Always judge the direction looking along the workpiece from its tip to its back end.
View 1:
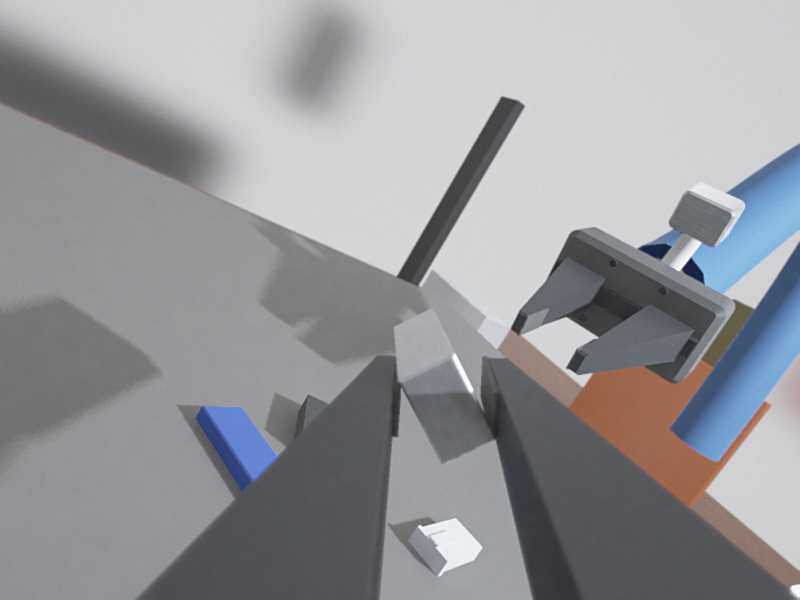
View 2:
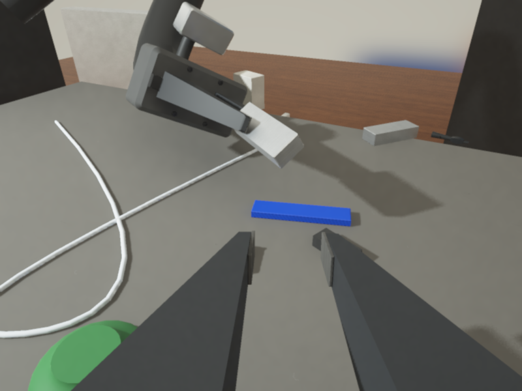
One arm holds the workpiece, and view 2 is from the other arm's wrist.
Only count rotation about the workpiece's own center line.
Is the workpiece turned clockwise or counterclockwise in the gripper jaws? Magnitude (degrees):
Clockwise, 27°
